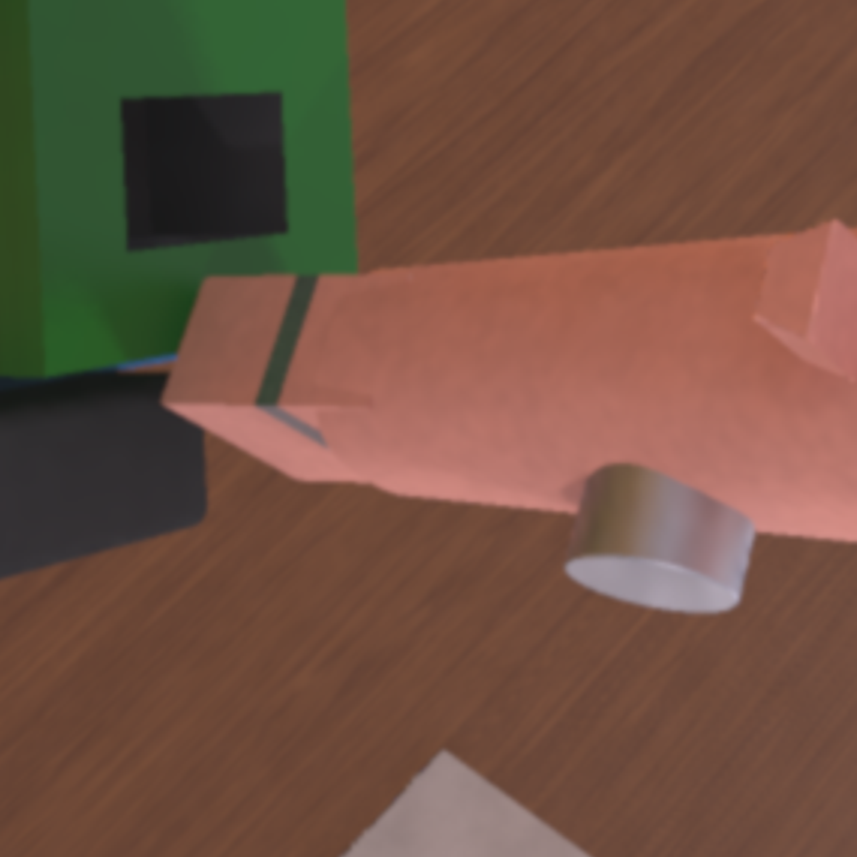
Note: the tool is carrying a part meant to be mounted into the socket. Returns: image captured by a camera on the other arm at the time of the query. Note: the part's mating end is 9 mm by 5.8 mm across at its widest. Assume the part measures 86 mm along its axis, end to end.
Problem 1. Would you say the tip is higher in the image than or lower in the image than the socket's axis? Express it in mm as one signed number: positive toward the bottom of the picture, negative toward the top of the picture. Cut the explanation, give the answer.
+9.2
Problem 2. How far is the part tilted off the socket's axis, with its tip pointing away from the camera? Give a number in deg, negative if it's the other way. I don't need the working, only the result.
+0.1
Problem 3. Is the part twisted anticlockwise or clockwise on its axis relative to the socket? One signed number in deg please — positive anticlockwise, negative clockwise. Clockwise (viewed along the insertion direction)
-30.0
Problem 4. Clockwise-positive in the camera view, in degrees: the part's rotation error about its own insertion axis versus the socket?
30.0°
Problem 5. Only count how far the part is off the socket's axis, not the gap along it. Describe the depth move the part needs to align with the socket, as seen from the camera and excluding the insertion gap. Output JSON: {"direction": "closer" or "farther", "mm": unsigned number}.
{"direction": "closer", "mm": 2.2}
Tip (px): [247, 380]
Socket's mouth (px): [207, 168]
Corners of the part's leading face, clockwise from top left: [203, 282], [326, 360], [289, 475], [160, 403]
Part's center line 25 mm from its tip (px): [742, 384]
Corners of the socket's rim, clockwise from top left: [119, 97], [281, 91], [288, 233], [127, 252]
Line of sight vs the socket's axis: 46.8°
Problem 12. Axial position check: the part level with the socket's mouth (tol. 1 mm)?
Yes
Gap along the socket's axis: 0.4 mm
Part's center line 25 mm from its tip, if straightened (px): [742, 385]
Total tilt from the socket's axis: 0.2°
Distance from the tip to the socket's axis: 9.4 mm
